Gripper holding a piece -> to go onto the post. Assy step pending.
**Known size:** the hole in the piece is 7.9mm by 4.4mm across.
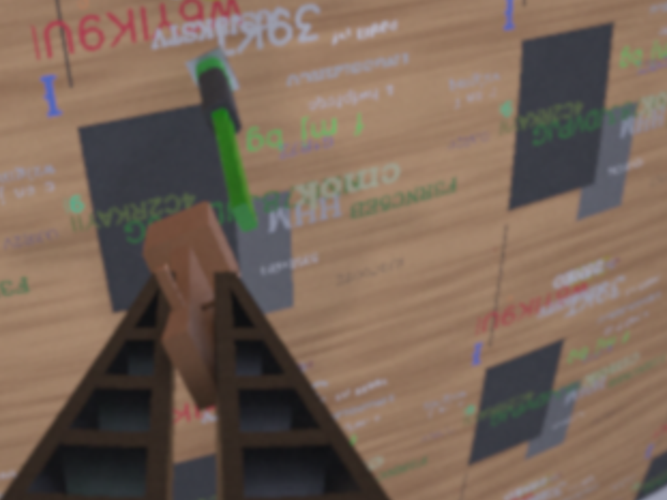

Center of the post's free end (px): [244, 218]
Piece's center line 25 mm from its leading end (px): [193, 291]
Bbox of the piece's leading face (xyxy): [146, 199, 240, 296]
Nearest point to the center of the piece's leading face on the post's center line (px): [248, 233]
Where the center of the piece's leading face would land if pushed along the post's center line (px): [191, 233]
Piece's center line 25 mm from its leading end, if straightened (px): [203, 327]
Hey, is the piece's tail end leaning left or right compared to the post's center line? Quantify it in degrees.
1.2° left
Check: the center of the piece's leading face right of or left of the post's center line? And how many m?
0.0123 m left
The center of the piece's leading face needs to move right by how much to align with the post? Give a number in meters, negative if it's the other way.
0.0123
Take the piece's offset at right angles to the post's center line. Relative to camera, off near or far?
Far
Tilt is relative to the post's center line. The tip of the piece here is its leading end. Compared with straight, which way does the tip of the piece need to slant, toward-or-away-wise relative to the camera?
Toward the camera
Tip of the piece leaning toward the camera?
No
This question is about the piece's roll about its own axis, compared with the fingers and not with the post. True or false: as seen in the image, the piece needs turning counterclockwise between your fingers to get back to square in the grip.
False
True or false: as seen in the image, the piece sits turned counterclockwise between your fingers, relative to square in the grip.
True
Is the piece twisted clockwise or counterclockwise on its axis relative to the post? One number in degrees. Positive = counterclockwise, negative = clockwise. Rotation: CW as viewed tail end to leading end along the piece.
-0.5
